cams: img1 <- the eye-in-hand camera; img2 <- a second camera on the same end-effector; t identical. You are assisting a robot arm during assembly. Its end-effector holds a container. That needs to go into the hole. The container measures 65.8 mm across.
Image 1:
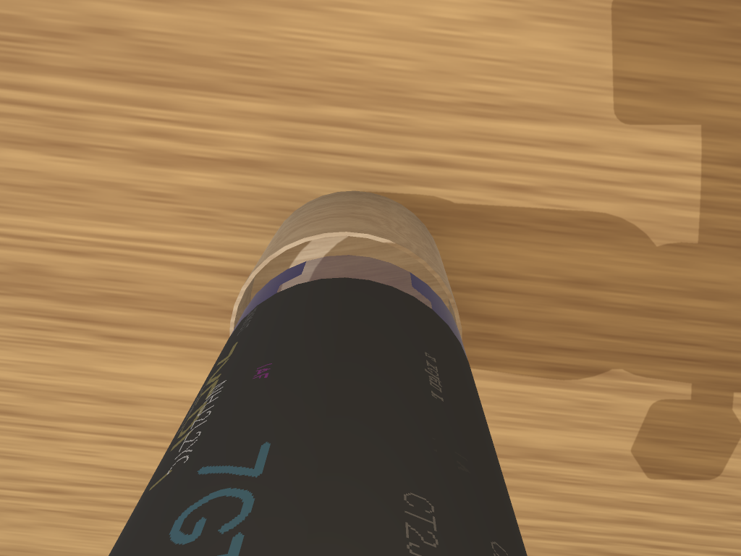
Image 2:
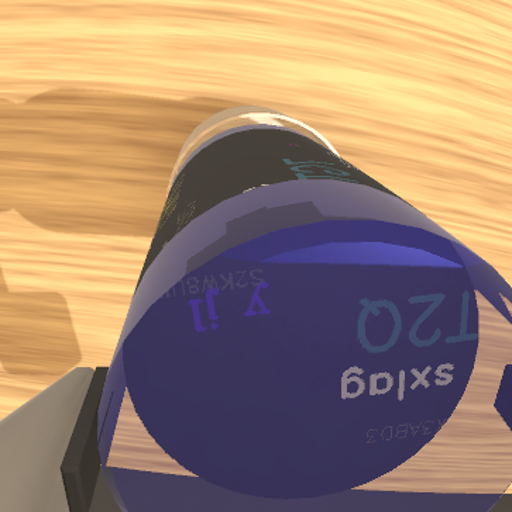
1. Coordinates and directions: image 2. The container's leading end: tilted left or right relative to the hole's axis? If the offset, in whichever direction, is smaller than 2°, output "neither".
neither
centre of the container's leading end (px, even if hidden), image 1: (348, 361)
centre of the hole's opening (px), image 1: (345, 344)
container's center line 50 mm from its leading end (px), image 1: (336, 475)
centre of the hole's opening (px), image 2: (260, 207)
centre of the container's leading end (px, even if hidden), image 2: (259, 215)
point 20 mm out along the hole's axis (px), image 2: (265, 220)
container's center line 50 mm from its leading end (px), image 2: (275, 260)
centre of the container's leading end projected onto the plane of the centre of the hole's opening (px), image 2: (257, 207)
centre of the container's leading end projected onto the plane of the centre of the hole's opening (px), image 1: (350, 343)
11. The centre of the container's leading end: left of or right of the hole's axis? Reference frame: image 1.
right
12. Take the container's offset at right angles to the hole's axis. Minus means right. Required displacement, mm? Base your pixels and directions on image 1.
1 mm
